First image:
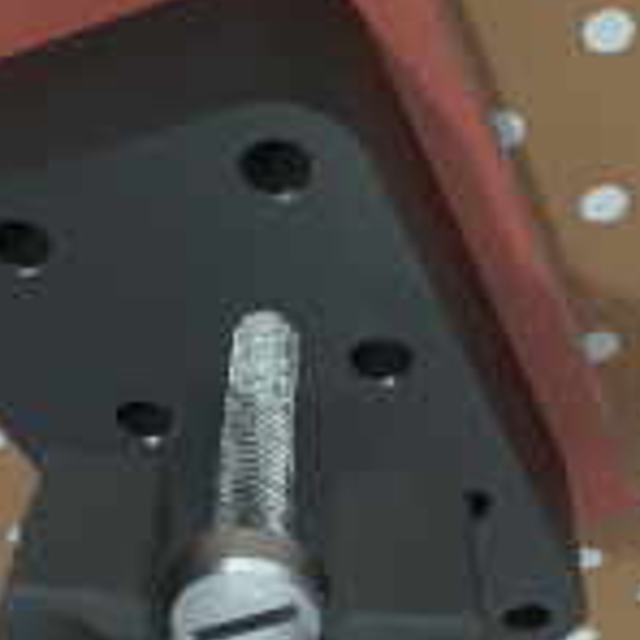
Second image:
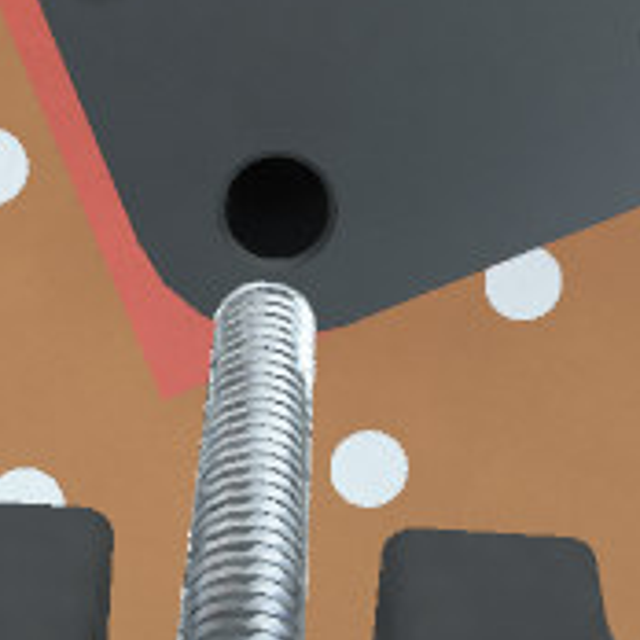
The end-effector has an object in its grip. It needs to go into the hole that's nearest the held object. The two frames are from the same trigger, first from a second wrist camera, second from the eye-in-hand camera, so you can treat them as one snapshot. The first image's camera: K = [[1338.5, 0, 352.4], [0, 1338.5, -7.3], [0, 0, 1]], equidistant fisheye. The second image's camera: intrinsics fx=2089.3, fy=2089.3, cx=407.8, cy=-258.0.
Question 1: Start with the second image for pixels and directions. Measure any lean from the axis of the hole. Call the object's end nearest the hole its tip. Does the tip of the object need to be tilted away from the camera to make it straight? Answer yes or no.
yes

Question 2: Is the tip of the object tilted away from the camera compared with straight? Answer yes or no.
no
